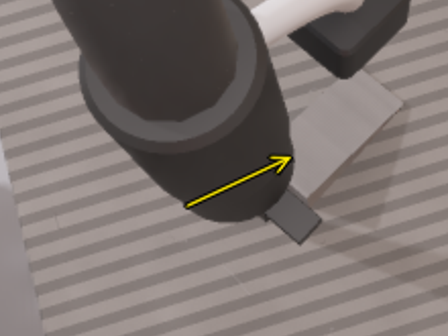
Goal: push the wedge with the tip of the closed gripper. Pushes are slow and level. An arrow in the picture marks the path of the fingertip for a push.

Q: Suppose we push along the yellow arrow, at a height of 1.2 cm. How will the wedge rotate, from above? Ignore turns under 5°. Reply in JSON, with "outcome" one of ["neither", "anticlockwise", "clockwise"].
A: {"outcome": "neither"}
